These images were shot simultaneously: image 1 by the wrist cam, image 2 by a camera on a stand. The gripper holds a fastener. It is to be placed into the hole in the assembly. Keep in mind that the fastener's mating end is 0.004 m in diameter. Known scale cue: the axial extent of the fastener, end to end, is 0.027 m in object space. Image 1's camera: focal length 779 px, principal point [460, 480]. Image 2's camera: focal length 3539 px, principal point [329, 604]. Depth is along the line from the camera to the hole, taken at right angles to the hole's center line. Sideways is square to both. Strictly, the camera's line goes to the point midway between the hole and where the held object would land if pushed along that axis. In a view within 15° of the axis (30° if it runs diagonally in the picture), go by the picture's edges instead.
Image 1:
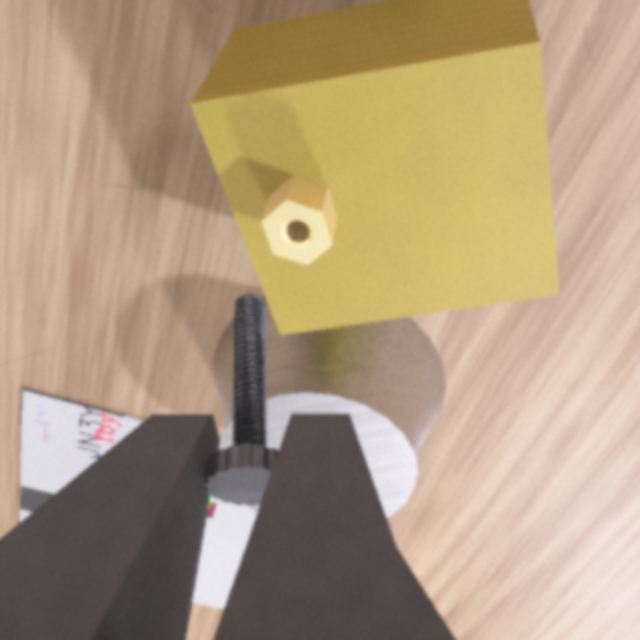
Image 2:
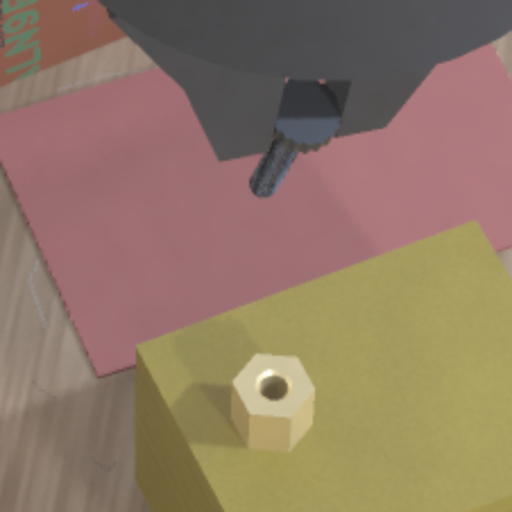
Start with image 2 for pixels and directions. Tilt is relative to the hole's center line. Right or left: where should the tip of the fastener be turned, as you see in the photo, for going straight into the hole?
right

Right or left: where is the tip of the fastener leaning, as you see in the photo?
left

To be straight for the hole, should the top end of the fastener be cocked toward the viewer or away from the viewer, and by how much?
Away from the viewer, 13.9°

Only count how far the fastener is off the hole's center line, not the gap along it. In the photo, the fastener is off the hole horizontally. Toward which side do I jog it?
The right side

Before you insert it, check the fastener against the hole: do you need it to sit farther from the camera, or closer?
Closer

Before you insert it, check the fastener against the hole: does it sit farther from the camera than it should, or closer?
Farther
